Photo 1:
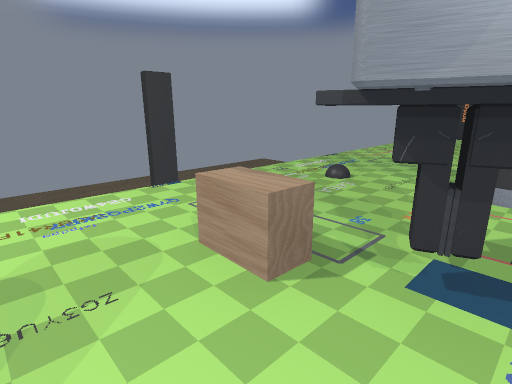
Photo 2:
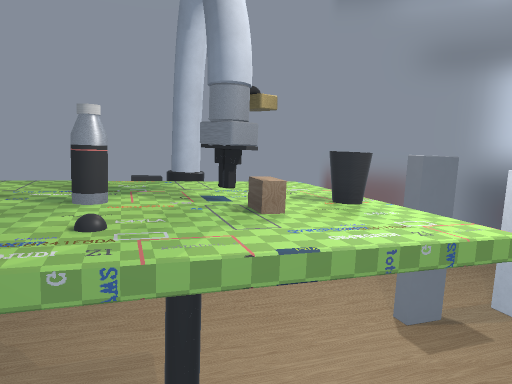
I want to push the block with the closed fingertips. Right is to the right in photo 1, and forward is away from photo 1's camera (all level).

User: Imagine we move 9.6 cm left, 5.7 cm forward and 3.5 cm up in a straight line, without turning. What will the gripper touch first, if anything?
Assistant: The block
